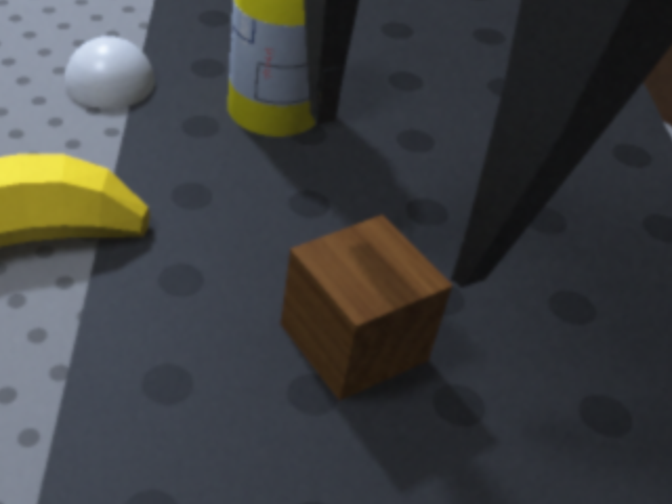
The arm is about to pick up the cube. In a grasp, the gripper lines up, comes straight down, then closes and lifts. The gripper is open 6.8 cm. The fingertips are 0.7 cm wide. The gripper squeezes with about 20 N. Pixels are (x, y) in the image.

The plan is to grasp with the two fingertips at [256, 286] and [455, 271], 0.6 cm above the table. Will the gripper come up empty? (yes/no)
yes
